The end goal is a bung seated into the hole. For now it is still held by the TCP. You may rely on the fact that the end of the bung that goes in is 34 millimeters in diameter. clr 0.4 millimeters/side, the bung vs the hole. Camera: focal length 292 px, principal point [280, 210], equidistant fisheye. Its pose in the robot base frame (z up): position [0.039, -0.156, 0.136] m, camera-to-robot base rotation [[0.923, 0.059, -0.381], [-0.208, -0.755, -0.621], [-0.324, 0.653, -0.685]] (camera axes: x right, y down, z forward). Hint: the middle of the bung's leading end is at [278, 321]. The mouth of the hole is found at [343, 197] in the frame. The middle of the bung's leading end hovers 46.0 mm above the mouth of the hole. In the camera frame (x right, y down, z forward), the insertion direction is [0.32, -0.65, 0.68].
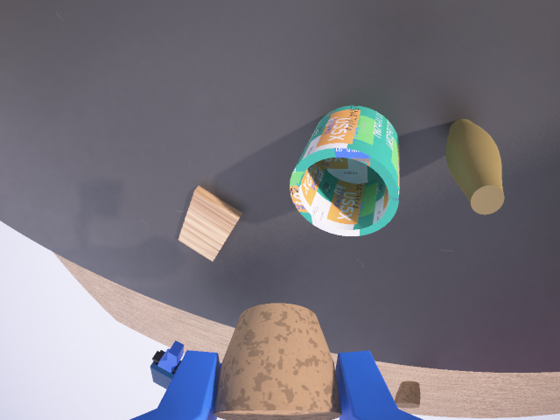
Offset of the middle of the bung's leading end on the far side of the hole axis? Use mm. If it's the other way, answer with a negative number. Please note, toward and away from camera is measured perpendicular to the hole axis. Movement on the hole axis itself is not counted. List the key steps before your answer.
Leading end at [278, 321], hole at [343, 197]
Gap along the axis ≈ 46.0 mm
Pushed straight in, it lands at [313, 226]
Its miss has a component of 36.8 px further from the camera
Scale that way ≈ 1.81 px/mm
Offset = 36.8 / 1.81 = 20.3 mm
Answer: 20.3

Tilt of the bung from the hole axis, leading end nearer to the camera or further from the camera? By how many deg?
4° further

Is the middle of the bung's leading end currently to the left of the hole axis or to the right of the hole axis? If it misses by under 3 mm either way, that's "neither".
left

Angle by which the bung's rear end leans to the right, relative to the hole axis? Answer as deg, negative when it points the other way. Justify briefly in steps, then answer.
Leading end at [278, 321]
30 mm back along its center line: [277, 410]
If it were straight, that would be at [244, 405]
The difference has a component of 33.2 px to the right
At about 3.46 px/mm, that's 33.2 / 3.46 = 9.6 mm
Its rear end leans asin(9.6 / 30) = 19° that way, so its leading end points to the left
Answer: 19

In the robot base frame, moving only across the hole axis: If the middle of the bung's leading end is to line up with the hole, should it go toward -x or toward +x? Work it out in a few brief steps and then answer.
Move to the right ≈ 7.6 mm, along [0.95, -0.33, 0.00]
Move further from the camera ≈ -20.4 mm, along [-0.33, -0.95, 0.00]
x: 7.6 × 0.95 + -20.4 × -0.33 = 14.0 mm
Answer: +x

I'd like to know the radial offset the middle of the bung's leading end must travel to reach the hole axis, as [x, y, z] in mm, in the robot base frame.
[13.9, 16.8, 0.0]

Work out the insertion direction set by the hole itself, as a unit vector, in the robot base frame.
[0.00, 0.00, -1.00]

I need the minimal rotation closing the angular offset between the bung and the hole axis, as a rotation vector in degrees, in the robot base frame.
[-3, -19, 0]
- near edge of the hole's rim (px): [355, 159]
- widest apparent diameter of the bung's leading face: 78 px
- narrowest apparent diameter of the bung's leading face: 34 px
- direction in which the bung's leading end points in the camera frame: [0.00, -0.67, 0.74]
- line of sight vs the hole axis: 40°
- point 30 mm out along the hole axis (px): [325, 258]
